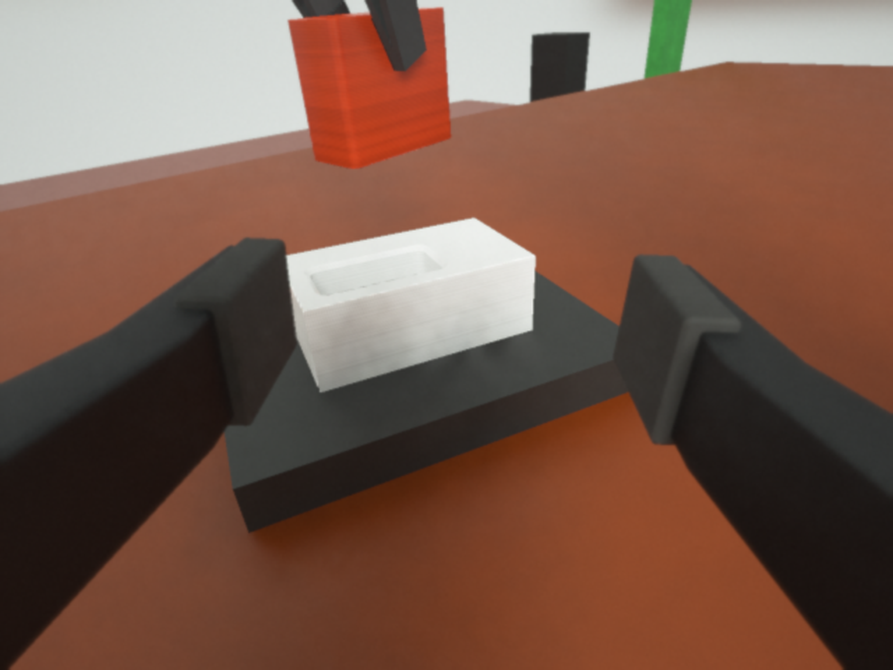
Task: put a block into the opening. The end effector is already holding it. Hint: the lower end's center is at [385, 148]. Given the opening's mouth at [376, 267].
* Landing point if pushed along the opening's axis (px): [397, 263]
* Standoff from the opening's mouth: 0.0443 m
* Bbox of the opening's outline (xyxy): [307, 245, 445, 294]
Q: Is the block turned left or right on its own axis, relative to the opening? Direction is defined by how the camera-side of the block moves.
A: Right
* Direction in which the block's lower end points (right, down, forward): [0.06, 0.84, 0.54]
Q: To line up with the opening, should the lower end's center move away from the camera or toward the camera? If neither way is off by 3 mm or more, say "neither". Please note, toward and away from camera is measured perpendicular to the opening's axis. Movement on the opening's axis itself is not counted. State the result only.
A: neither
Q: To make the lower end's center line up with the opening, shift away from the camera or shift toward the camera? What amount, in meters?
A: 0.0019 m toward
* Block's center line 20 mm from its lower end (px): [378, 86]
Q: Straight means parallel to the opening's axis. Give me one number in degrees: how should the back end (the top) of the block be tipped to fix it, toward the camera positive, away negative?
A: -2°
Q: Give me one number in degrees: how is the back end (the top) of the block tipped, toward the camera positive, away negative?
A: +2°
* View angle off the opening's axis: 66°
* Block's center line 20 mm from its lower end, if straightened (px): [379, 86]
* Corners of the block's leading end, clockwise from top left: [311, 160], [410, 131], [454, 137], [355, 170]
